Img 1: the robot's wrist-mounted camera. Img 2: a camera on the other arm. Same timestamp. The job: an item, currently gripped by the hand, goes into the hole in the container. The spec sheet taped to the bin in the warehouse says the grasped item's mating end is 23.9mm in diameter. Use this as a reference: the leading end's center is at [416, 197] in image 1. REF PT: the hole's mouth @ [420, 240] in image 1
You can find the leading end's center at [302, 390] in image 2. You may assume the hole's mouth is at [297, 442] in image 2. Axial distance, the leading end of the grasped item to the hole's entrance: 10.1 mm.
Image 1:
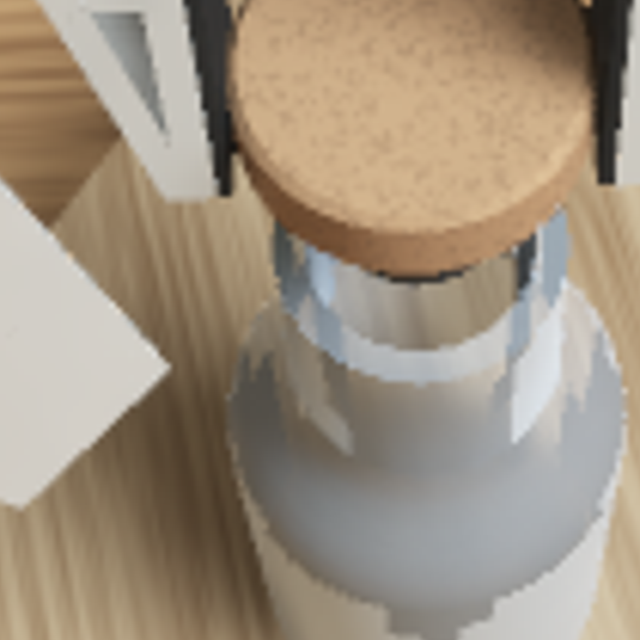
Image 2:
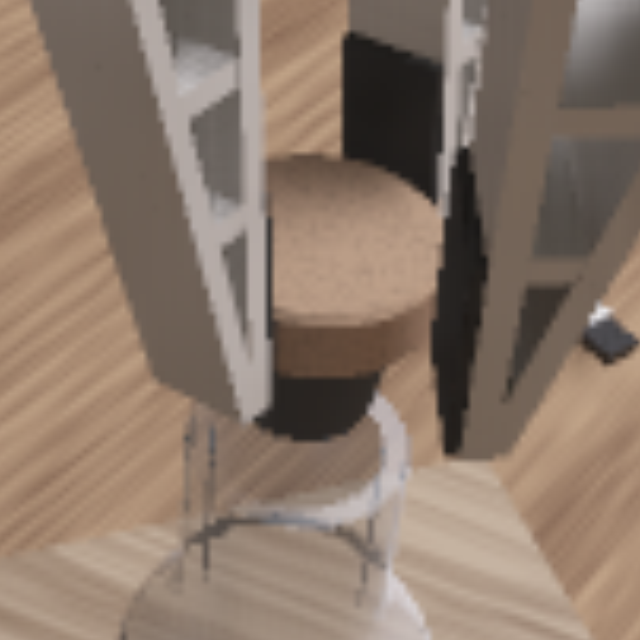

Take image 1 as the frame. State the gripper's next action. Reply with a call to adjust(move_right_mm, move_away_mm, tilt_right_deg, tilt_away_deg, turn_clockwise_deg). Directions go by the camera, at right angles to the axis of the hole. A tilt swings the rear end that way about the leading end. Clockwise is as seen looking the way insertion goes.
adjust(0.2, 0.0, 0, 0, 0)
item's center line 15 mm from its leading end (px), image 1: [414, 124]
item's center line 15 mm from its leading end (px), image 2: [310, 306]
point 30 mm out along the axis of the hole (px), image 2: [314, 276]
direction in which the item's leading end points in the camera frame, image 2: [-0.03, 0.76, 0.65]
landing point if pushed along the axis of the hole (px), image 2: [296, 443]
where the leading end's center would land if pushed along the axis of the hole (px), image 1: [418, 240]
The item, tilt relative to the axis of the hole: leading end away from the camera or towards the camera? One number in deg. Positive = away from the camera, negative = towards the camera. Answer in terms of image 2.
0
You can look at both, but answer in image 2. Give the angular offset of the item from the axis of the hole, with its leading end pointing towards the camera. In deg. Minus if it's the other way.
0
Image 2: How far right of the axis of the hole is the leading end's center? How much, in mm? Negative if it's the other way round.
-0.1
